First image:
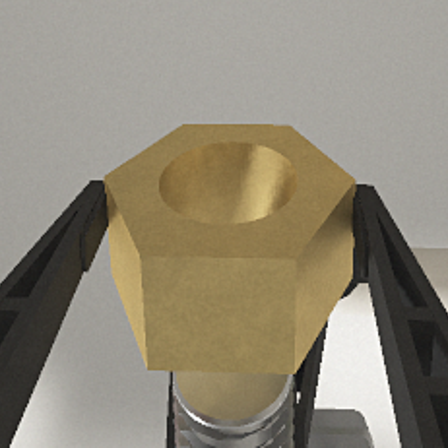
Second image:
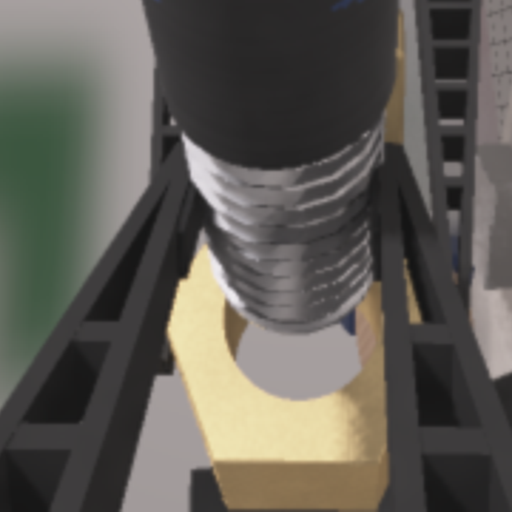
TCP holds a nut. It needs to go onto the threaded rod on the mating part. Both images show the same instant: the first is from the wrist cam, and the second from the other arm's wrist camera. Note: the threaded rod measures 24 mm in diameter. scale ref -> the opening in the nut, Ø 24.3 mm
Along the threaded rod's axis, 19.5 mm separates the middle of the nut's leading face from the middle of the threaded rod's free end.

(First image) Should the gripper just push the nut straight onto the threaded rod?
Yes. It's lined up and straight, so guide it straight on.
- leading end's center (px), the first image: [230, 276]
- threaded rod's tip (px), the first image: [232, 363]
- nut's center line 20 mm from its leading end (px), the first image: [228, 180]
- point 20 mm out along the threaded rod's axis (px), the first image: [230, 274]
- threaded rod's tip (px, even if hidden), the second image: [296, 245]
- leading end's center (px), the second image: [302, 308]
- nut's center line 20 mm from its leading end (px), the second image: [307, 362]
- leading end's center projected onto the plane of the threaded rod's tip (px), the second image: [296, 245]
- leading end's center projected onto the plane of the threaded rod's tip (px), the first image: [232, 363]

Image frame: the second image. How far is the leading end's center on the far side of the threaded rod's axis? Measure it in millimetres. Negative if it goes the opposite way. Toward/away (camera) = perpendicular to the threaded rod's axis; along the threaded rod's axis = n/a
0.0
